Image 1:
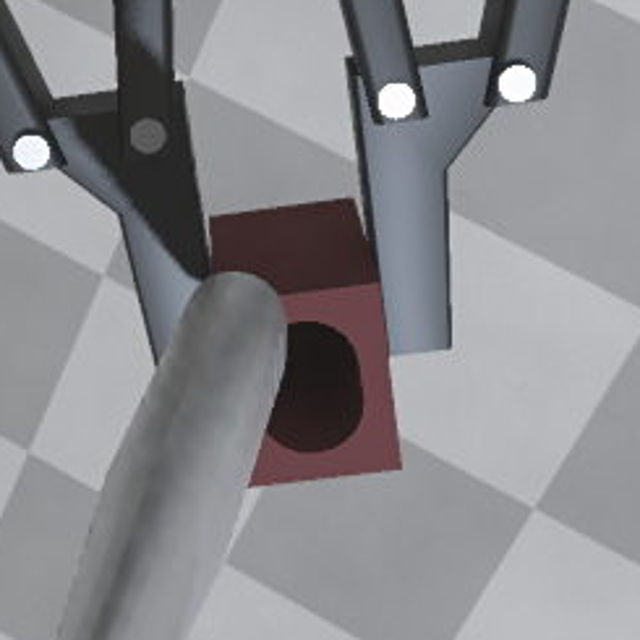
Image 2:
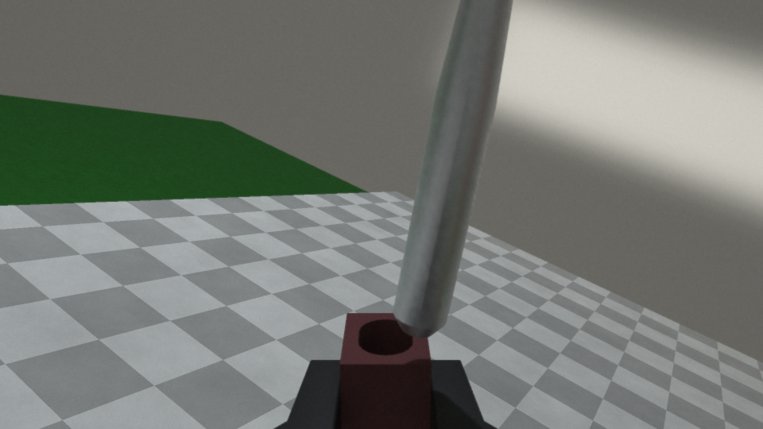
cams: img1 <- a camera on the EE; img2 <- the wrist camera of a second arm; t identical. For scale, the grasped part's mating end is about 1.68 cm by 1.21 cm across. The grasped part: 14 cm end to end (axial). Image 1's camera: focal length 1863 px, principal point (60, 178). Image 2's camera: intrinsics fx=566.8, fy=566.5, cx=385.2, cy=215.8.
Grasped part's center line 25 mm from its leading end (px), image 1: (208, 407)
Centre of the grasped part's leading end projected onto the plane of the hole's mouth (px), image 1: (238, 297)
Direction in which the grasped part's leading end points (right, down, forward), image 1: [0.23, -0.29, 0.93]
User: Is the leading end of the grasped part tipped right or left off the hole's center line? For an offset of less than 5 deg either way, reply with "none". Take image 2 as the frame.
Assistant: Left
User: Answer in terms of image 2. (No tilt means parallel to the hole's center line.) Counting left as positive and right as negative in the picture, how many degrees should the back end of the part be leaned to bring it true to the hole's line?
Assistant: 10°
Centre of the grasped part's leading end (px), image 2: (417, 326)
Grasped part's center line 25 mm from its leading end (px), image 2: (439, 223)
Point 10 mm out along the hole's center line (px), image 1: (313, 418)
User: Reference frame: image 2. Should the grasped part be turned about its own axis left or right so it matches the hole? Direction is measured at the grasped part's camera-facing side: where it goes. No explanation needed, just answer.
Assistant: Right
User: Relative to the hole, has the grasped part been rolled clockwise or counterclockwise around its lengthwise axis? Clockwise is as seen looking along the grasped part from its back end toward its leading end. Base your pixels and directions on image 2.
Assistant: Clockwise
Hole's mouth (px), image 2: (385, 336)
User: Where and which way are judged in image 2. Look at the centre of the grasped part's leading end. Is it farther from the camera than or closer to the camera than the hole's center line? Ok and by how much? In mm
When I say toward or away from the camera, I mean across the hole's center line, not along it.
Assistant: 13.3 mm closer
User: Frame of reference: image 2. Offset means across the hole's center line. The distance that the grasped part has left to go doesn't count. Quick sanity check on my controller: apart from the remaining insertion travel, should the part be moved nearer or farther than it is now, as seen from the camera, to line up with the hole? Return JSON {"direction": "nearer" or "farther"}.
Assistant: {"direction": "farther"}
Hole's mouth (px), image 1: (308, 387)
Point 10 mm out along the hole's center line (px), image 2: (385, 300)
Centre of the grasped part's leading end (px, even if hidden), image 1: (240, 324)
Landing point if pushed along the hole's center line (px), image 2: (416, 365)
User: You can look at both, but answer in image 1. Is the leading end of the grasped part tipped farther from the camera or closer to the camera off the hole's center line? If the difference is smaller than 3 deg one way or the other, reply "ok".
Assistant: ok
